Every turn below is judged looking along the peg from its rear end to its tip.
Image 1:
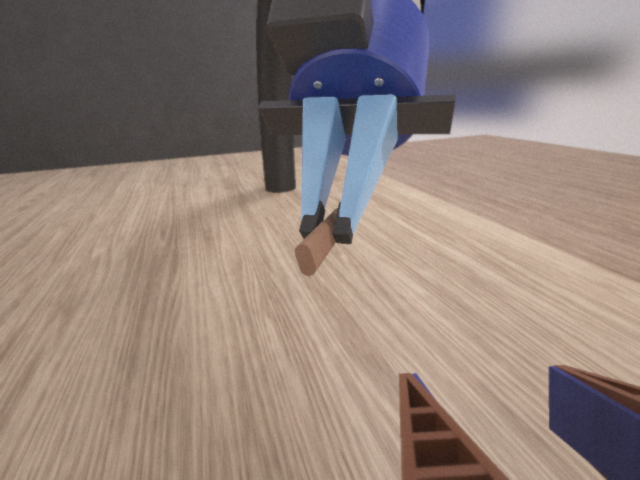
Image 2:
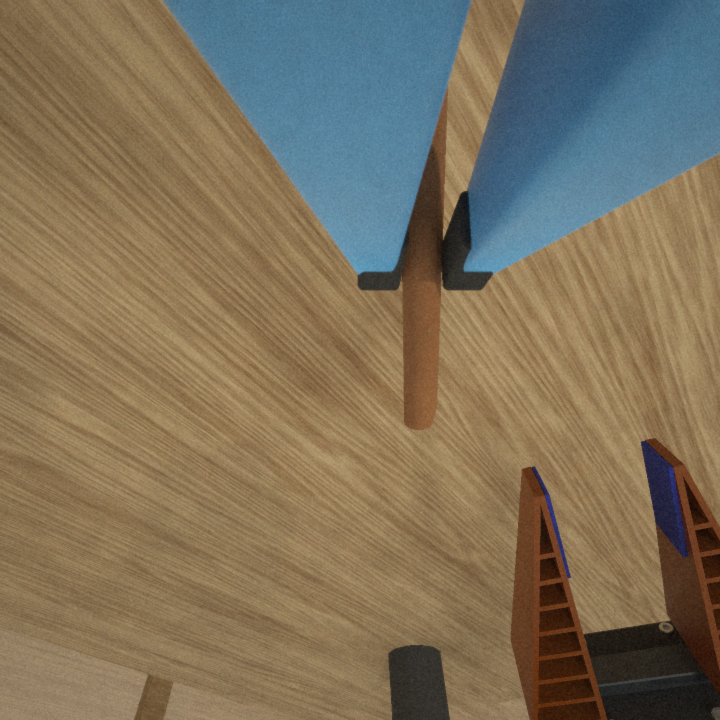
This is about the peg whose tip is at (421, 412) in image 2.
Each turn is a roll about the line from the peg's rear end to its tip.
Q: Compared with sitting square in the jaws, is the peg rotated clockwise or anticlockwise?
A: clockwise
